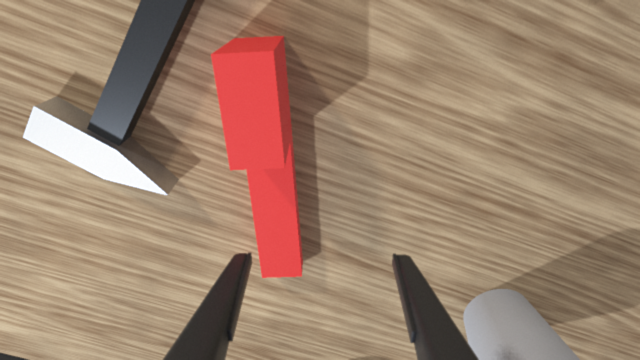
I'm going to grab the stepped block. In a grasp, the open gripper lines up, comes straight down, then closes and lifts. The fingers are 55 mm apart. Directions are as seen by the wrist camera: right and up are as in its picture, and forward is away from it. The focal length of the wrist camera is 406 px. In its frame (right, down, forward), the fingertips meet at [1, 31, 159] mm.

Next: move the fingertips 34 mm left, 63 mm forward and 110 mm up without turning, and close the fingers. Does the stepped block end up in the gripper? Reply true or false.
false

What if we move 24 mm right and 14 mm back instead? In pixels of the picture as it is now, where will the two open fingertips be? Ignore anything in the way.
[312, 264] and [465, 265]

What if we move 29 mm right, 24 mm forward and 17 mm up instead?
[324, 209] and [445, 210]
